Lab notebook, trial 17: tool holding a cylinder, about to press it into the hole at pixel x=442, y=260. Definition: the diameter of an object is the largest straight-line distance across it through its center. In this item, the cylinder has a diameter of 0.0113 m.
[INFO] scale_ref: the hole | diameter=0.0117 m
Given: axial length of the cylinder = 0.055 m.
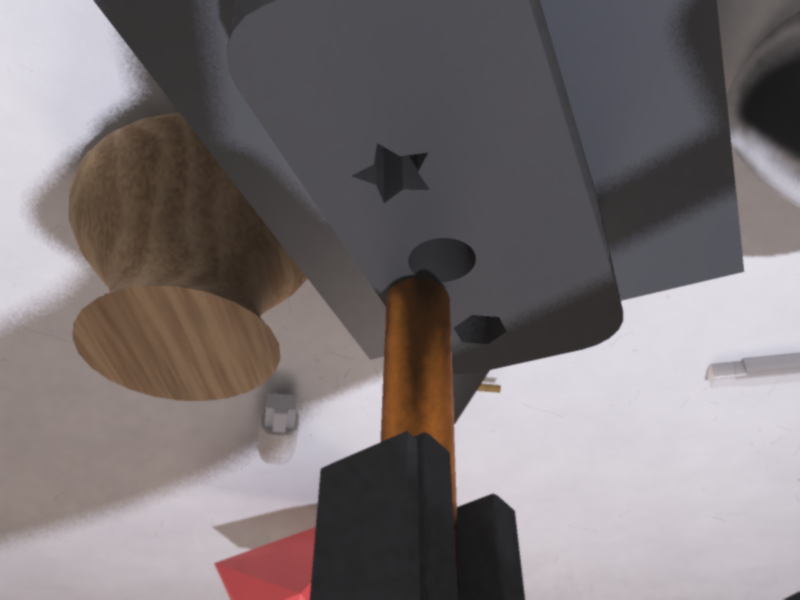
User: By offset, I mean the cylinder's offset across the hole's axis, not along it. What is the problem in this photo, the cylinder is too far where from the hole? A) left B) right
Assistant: A

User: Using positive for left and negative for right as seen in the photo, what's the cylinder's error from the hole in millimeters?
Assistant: +4.5 mm

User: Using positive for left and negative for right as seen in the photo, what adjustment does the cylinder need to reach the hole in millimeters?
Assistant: -4.5 mm

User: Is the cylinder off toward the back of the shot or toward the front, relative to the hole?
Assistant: Toward the back

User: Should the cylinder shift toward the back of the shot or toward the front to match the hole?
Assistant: Toward the front

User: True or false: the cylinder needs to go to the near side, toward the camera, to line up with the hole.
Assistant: True

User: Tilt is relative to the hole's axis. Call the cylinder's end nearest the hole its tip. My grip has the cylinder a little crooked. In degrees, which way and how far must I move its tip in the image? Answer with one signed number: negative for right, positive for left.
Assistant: 2°

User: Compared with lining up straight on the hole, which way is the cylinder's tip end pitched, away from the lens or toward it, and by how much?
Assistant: Away from the lens, 7°
